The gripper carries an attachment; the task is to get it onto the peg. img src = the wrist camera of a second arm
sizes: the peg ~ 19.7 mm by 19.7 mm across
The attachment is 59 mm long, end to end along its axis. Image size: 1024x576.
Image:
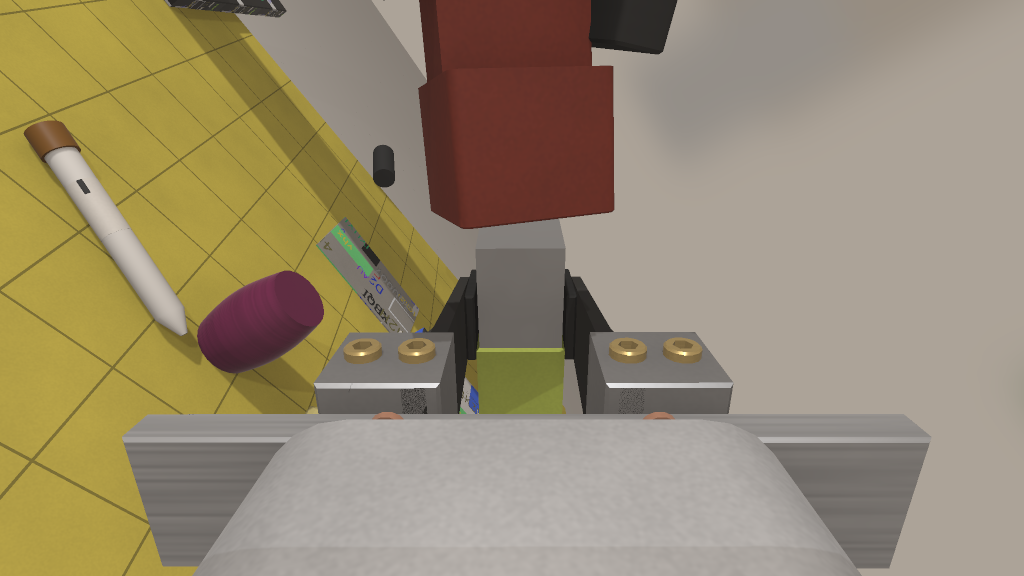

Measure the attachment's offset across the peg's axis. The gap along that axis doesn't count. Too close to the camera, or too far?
Too close.

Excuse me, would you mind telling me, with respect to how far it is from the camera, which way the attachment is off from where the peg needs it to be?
Too near the camera

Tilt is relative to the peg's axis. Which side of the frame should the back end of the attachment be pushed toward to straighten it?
Right

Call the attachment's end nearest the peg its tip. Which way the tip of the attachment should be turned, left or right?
It should be turned to the left.

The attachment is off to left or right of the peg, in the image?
Left

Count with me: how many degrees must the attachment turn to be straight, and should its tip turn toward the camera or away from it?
10 degrees, away from the camera.

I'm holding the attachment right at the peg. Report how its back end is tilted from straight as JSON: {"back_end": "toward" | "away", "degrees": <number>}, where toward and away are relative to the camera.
{"back_end": "away", "degrees": 10}

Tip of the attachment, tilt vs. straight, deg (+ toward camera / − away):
10°
